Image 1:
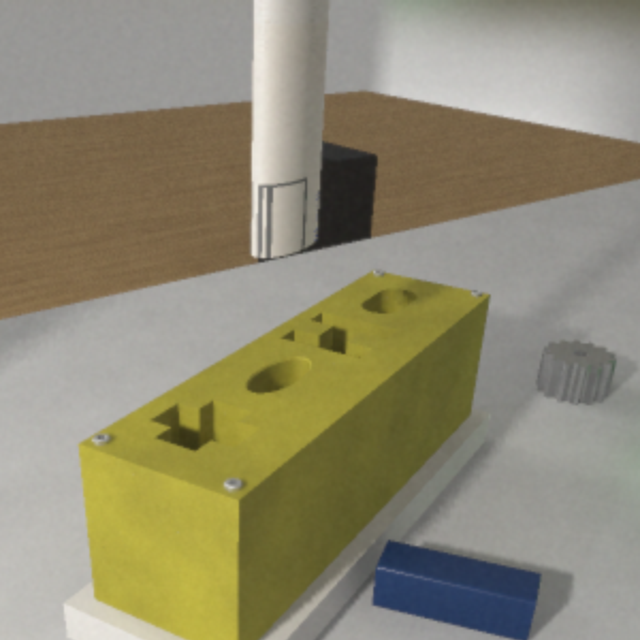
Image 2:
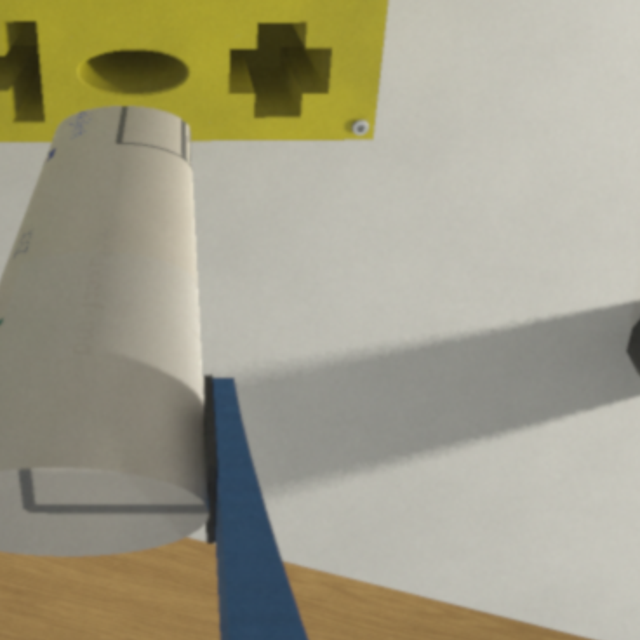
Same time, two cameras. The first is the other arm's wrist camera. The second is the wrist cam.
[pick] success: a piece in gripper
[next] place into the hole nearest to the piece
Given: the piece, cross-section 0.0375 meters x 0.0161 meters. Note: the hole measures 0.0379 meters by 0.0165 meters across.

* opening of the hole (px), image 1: (279, 374)
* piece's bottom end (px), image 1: (284, 244)
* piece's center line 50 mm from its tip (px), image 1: (290, 90)
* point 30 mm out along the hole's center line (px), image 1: (282, 299)
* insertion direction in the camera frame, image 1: [-0.03, 0.84, 0.55]
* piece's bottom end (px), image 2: (123, 132)
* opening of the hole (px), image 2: (133, 72)
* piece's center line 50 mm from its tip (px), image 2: (107, 230)
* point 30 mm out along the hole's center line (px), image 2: (127, 105)
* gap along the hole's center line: 50.0 mm
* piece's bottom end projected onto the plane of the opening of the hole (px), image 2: (132, 72)
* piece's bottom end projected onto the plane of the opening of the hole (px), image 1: (280, 374)
